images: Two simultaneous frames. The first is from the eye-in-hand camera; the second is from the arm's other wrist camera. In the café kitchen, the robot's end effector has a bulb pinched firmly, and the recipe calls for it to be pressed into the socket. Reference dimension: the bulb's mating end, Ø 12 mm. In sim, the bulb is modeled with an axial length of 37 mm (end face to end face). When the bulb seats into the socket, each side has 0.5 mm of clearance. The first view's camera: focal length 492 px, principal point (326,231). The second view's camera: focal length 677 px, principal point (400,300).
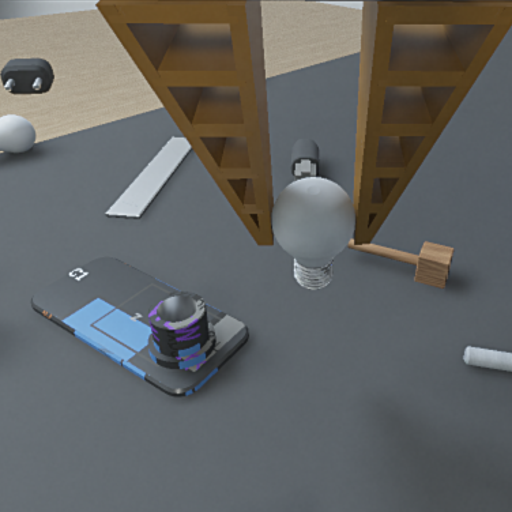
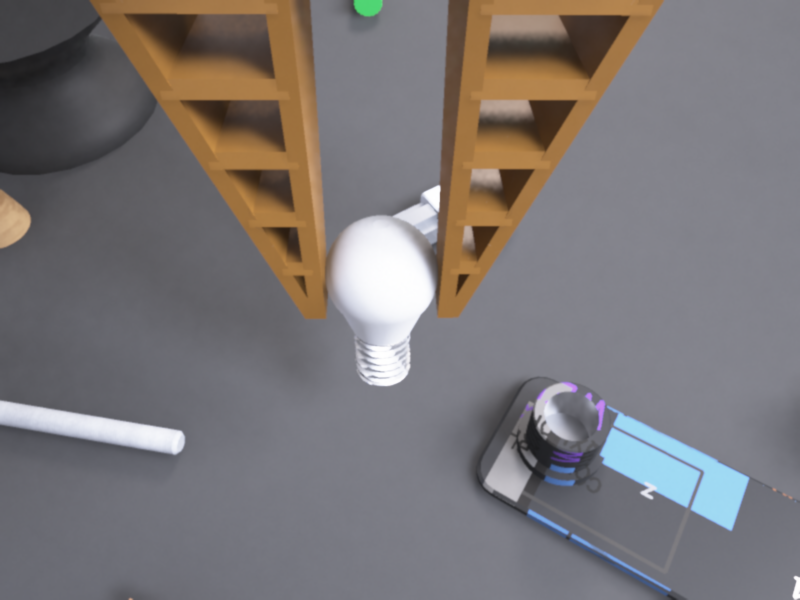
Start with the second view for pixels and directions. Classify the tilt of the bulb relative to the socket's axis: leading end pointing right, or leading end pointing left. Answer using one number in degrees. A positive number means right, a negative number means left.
2
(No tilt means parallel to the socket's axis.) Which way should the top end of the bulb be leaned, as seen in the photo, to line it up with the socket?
Right
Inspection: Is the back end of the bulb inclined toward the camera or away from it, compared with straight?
The back end is inclined 17° away from the camera.
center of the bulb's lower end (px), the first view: (314,274)
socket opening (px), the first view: (177,308)
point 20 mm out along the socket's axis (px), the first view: (169,259)
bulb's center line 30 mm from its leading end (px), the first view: (313,208)
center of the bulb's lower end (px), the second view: (382,368)
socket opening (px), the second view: (572,415)
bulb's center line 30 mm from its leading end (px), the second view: (381,254)
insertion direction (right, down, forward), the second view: [0.02, 0.58, 0.82]
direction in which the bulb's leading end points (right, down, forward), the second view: [-0.01, 0.79, 0.61]
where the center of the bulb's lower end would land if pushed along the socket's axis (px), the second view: (385,406)
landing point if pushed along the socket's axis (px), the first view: (312,318)
